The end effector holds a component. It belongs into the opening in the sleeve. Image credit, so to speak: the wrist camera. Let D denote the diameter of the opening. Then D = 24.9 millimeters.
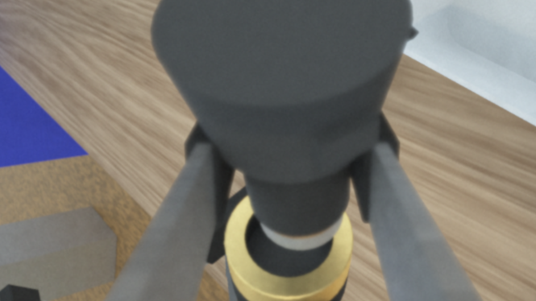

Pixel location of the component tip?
[301, 213]
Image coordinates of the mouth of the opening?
[289, 234]
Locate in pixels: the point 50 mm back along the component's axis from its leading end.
[287, 75]
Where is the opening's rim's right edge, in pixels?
[333, 234]
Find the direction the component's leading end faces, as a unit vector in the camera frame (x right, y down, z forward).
[0.07, 0.67, 0.74]
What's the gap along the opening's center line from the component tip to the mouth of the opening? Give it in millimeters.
12.6 mm
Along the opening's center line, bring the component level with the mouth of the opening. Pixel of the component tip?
[301, 236]
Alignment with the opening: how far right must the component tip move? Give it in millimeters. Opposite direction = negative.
-3.3
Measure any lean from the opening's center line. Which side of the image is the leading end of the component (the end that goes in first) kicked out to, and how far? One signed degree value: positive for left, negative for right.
-4°
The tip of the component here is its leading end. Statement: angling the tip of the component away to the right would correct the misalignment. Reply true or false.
false
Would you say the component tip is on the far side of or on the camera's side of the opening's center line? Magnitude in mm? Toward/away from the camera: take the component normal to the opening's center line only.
Camera's side, 0.6 mm
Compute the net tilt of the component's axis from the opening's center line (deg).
4 degrees
